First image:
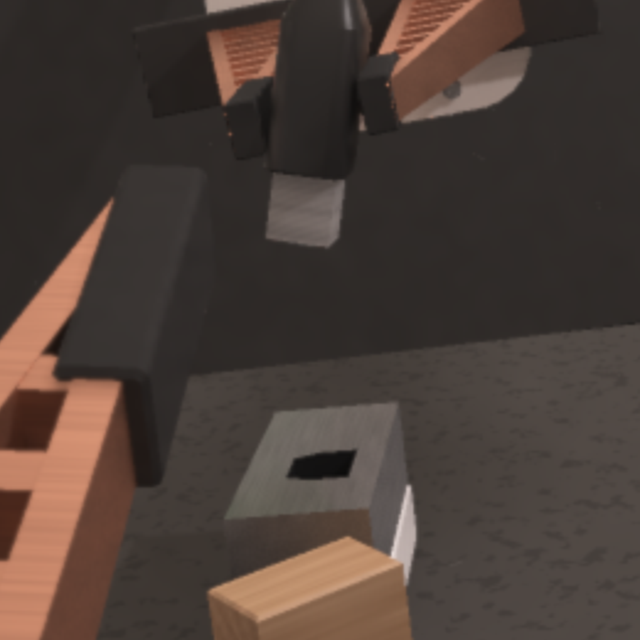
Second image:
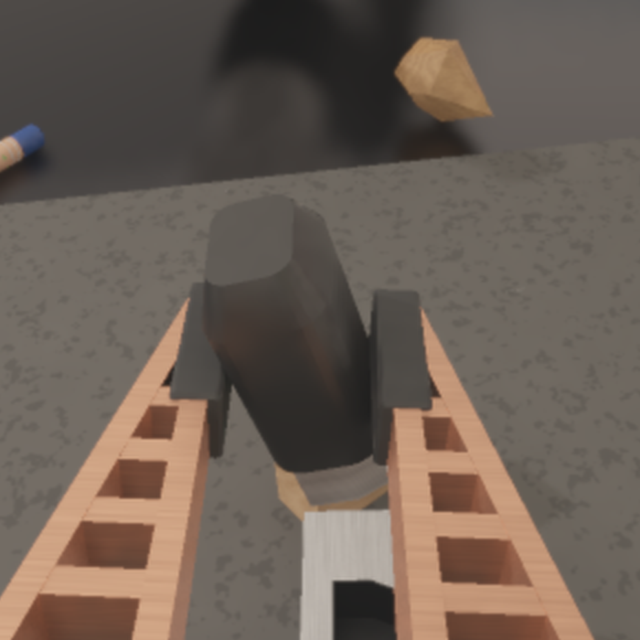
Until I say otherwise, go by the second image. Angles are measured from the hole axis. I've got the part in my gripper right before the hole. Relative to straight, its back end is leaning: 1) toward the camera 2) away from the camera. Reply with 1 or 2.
1

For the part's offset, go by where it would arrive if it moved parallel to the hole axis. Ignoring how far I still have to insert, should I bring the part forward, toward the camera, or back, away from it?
I should bring it back.

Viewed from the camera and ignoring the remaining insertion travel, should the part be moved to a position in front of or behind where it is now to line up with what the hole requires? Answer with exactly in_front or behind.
behind

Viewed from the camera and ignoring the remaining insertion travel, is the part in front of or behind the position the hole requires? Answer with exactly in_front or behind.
in_front

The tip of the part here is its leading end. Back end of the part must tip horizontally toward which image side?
Right

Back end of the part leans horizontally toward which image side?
Left

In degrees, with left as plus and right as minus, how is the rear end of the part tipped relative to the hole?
+12.7°

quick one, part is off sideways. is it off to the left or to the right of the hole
to the left

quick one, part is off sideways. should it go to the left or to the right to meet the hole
to the right

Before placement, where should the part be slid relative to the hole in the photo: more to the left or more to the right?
It should be slid more to the right.
